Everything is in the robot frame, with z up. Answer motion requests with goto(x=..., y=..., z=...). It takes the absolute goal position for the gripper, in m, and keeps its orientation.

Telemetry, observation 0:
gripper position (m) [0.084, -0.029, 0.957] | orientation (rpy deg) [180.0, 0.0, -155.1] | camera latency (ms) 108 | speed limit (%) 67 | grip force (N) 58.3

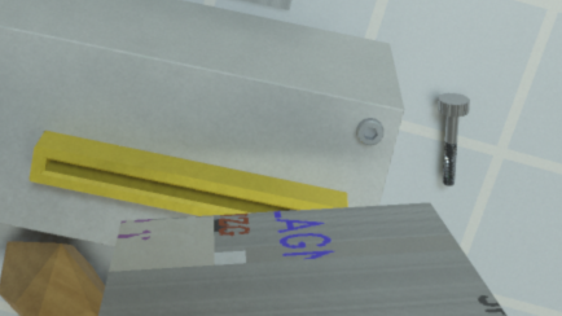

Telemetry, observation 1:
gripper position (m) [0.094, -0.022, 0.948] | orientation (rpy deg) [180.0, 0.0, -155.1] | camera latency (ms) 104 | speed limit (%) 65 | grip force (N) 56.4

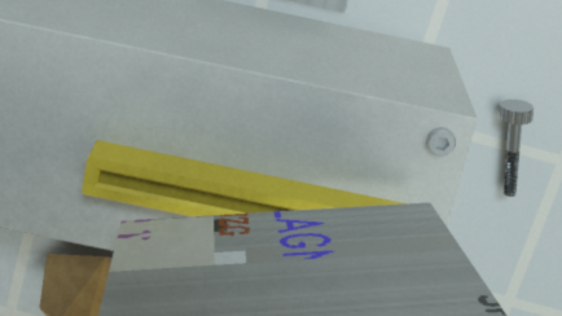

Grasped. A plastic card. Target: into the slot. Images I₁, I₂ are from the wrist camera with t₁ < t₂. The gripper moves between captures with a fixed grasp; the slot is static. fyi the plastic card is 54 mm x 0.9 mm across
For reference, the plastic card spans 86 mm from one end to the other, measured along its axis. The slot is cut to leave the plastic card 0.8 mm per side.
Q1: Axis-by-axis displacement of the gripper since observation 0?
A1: [0.010, 0.007, -0.009]
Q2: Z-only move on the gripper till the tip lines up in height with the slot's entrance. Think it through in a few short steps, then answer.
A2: Now at [0.094, -0.022, 0.948]
Move by [0.000, 0.000, -0.005]
x: 0.094 + 0.000 = 0.094
y: -0.022 + 0.000 = -0.022
z: 0.948 - 0.005 = 0.943
Final answer: goto(x=0.094, y=-0.022, z=0.943)
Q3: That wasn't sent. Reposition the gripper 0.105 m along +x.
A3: goto(x=0.199, y=-0.022, z=0.948)
